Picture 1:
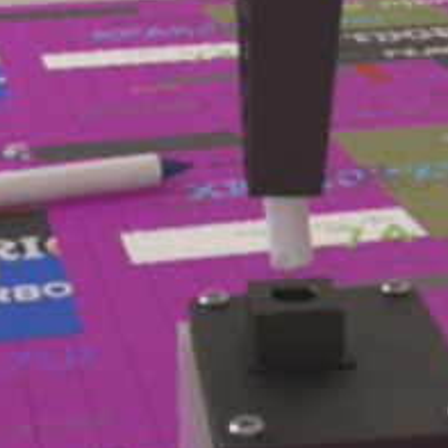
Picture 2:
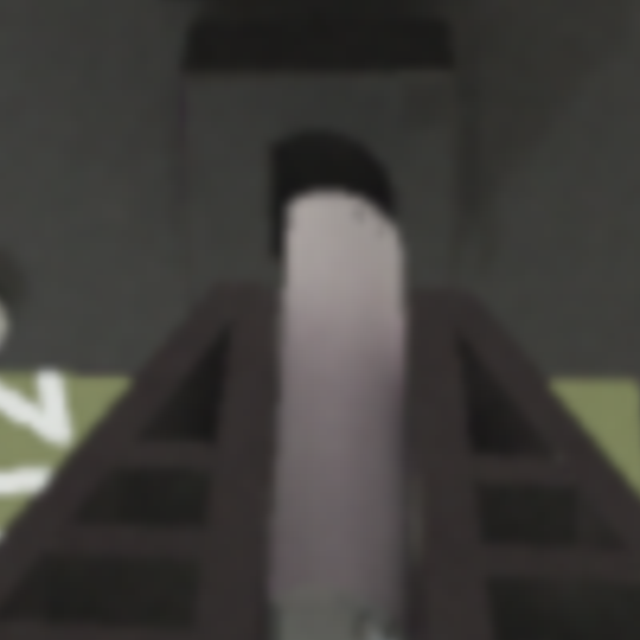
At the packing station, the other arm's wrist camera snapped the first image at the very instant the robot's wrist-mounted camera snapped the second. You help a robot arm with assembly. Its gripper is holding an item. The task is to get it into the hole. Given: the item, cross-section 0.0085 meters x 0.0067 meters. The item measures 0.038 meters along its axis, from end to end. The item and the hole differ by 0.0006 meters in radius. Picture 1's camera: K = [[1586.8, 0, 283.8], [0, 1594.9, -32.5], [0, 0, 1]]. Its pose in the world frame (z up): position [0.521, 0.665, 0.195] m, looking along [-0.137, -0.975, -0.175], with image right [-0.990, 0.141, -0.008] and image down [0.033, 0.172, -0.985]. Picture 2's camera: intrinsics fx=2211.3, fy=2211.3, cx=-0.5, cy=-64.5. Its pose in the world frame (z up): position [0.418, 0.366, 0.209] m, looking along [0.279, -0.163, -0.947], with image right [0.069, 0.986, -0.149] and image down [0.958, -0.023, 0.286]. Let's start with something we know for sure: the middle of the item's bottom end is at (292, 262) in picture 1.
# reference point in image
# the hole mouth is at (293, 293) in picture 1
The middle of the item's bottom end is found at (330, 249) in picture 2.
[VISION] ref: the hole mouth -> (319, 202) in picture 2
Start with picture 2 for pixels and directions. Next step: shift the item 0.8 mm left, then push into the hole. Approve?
No. Tilt the item's rear end 6° toward the camera, pivoting on its tip. Then make that move, and slide it straight in.
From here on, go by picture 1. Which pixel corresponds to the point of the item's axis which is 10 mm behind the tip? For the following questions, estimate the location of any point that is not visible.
(287, 215)
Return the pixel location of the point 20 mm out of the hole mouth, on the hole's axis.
(293, 198)
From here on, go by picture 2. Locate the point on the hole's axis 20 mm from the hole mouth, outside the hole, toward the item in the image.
(314, 342)
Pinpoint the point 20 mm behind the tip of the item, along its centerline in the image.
(326, 438)
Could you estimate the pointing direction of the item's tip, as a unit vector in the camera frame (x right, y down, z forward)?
[0.15, -0.39, 0.91]
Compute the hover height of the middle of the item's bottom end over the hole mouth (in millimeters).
6.8
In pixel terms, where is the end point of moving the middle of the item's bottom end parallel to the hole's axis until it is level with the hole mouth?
(331, 205)
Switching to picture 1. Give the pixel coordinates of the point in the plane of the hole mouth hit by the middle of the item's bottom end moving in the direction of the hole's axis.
(293, 294)
